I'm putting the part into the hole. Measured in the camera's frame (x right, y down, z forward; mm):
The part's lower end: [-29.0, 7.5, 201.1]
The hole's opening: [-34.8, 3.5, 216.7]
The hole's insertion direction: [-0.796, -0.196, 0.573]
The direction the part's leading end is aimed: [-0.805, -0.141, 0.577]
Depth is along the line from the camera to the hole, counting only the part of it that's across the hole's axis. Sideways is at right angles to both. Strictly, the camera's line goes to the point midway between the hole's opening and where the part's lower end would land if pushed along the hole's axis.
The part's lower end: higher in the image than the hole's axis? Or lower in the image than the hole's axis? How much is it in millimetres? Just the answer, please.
3.3 mm lower

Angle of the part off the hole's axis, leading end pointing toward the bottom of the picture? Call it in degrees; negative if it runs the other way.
3

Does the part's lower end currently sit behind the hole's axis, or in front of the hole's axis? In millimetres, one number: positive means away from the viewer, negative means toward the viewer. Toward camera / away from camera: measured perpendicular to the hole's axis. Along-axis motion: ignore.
-8.9
